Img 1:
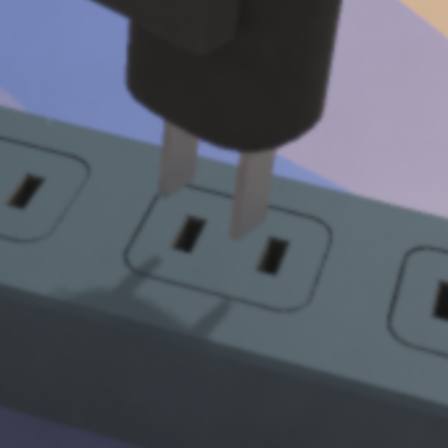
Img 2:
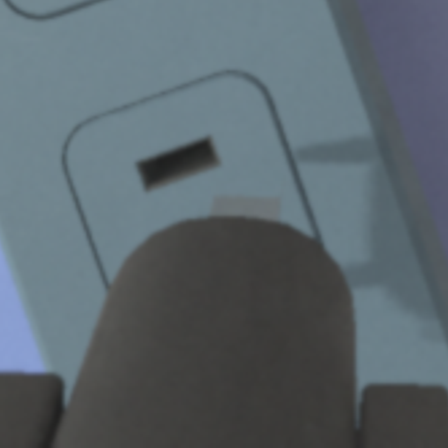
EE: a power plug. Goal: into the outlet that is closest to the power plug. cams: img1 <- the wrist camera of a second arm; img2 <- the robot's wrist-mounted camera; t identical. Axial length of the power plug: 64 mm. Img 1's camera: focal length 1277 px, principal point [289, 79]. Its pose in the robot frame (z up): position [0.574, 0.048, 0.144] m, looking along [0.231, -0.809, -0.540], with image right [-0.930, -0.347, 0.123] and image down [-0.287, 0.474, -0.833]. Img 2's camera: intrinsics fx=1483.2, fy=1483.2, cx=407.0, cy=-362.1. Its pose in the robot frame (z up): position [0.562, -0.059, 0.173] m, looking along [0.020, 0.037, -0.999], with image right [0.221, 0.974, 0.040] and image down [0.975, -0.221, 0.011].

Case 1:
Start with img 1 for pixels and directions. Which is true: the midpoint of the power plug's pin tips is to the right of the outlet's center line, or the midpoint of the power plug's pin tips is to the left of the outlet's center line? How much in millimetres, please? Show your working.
Tip at [211, 209], outlet at [230, 244]
Gap along the axis ≈ 9.3 mm
Pushed straight in, it lands at [205, 260]
Its miss has a component of 23.2 px to the left
Scale that way ≈ 6.98 px/mm
Offset = 23.2 / 6.98 = 3.3 mm
Answer: 3.3 mm left
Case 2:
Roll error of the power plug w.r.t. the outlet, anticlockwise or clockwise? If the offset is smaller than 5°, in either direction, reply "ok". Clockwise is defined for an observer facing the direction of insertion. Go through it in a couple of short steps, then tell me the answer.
Across its tip, its midline runs from [172, 186] to [251, 232]
Matched to the outlet, that would run from [162, 196] to [260, 222]
So it's rolled about 22° clockwise
Answer: Clockwise
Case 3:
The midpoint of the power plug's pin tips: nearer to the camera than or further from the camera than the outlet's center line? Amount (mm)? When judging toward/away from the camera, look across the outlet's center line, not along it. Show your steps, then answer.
Img 1: tip at [211, 209], outlet at [230, 244]
Img 2: tip at [243, 269], outlet at [199, 222]
Let g be the gap along the axis, d the offset away from img 1's camera, and s the offset to the right in img 1
s ≈ -3.3 mm
In img 1 it looks 4.5 mm out along the axis: 0.76 g + 0.65 d + 0.01 s = 4.5
In img 2 it looks 5.2 mm across the axis (right is positive): -0.7 d - 0.71 s = 5.2
Solving: g = 9.5 mm, d = -4.1 mm
Answer: 4.1 mm nearer
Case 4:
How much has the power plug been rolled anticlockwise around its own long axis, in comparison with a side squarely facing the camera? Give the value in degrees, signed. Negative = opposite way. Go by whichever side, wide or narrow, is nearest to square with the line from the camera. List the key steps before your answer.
Across its tip, its midline runs from [172, 186] to [251, 232]
Square to the camera, that would run from [159, 203] to [262, 214]
So it's rolled about 35° clockwise
Answer: -35
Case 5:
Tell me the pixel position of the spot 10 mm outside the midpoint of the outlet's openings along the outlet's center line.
[237, 190]
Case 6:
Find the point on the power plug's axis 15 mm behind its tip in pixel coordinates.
[221, 120]
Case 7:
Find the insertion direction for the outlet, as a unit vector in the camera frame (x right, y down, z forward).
[-0.12, 0.83, 0.54]
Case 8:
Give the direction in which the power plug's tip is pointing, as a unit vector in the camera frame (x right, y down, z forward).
[-0.12, 0.83, 0.54]
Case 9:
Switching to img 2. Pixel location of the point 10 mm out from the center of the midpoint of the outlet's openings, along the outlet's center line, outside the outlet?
[188, 265]
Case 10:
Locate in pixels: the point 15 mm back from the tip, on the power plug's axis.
[231, 346]
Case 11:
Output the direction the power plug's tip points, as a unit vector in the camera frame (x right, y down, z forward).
[-0.04, -0.01, 1.00]
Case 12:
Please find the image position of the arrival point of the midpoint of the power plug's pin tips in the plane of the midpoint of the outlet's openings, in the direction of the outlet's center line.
[250, 229]
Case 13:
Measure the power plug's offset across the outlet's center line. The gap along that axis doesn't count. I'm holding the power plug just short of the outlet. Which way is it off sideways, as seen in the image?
Right.
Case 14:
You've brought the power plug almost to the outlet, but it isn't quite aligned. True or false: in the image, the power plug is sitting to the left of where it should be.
False
